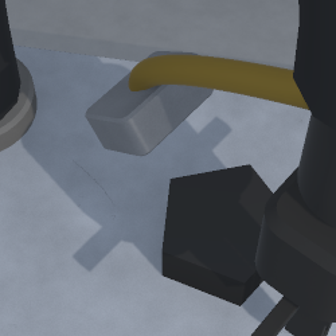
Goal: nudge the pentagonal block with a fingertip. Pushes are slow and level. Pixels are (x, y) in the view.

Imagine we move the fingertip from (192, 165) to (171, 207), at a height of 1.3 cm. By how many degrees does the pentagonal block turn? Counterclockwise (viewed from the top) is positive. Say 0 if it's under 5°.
25
